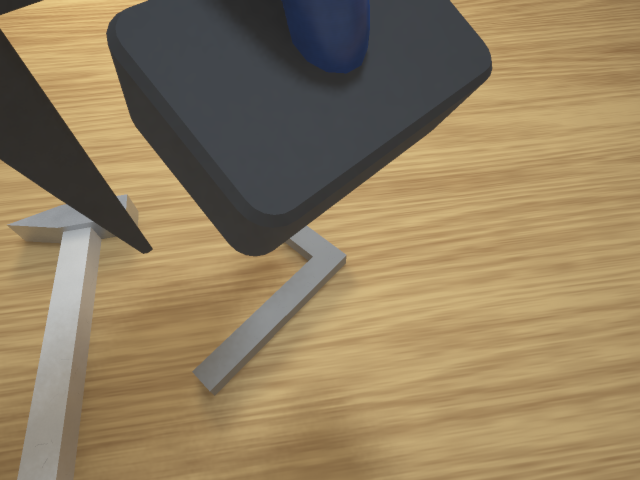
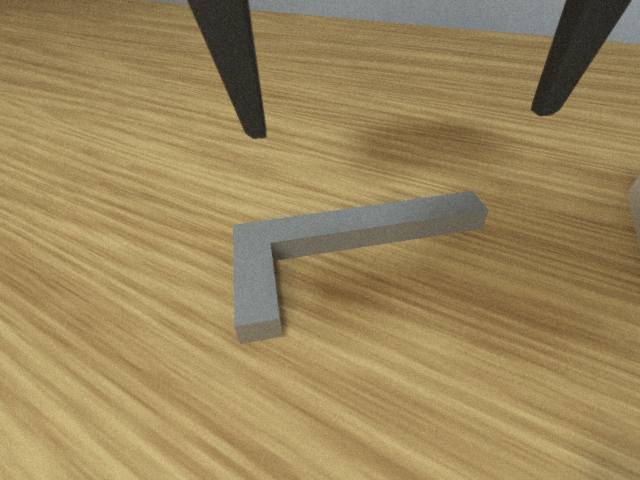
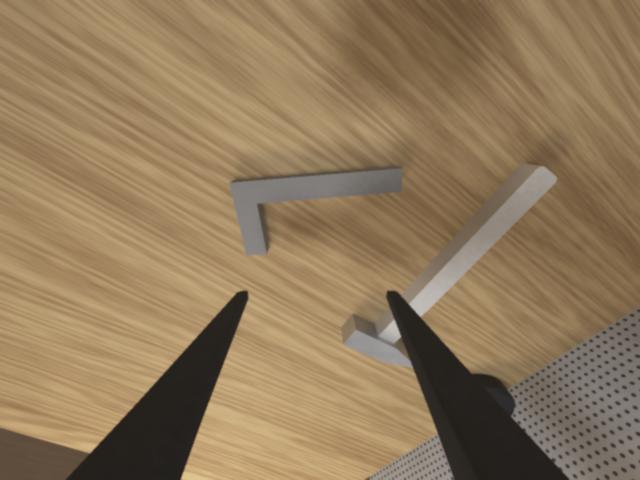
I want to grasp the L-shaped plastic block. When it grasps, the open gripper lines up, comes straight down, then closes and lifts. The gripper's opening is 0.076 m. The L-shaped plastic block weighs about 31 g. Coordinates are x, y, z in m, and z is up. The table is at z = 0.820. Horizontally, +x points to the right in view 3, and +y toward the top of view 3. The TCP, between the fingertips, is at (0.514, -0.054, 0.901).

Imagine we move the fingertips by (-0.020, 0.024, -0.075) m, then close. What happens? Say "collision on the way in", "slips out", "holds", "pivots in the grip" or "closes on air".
collision on the way in

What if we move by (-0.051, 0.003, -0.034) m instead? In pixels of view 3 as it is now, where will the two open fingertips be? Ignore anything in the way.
(185, 260) and (299, 259)

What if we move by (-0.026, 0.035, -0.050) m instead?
(222, 206) and (334, 206)

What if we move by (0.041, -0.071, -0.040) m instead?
(321, 333) and (413, 332)

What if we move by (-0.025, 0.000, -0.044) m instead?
(228, 255) and (335, 255)
